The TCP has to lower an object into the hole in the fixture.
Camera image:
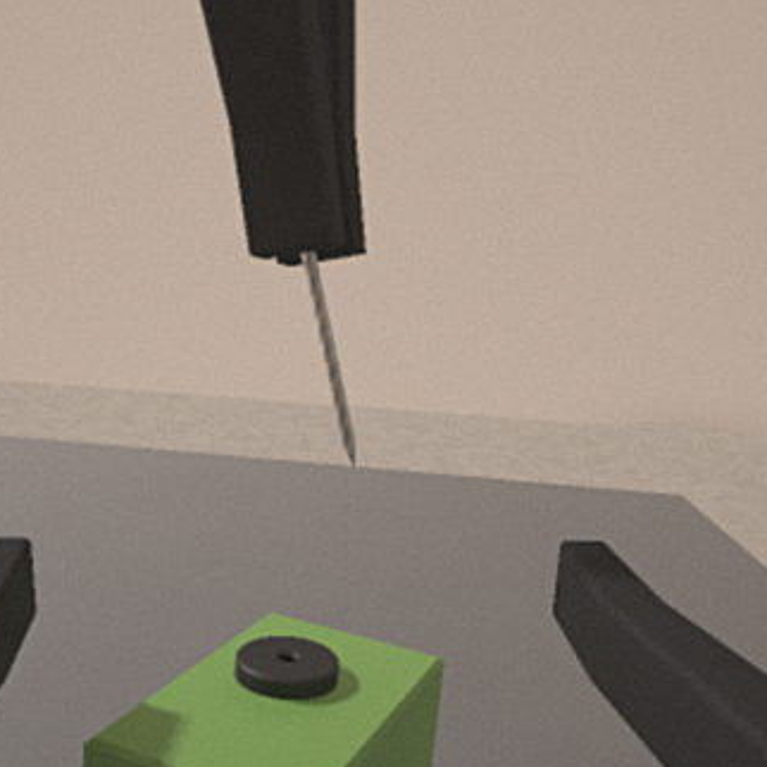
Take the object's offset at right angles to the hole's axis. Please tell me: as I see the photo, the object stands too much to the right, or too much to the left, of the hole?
Too much to the right
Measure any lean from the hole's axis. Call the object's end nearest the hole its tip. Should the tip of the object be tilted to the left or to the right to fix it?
The tip should be tilted to the left.
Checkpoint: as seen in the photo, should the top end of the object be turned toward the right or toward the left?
right
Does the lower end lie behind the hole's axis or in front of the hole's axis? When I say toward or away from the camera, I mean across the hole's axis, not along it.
Behind
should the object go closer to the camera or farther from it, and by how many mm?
closer to the camera, 5.5 mm
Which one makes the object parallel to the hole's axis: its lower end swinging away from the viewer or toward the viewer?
Away
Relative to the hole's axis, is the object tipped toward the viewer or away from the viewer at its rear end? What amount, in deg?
Away, 5°
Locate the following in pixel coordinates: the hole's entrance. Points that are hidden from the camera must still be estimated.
[288, 656]
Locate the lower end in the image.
[354, 466]
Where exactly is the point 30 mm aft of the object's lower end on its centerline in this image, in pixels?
[312, 271]
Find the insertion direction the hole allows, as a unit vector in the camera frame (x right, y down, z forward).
[-0.08, 0.97, 0.24]
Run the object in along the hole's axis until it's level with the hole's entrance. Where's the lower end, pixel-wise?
[337, 646]
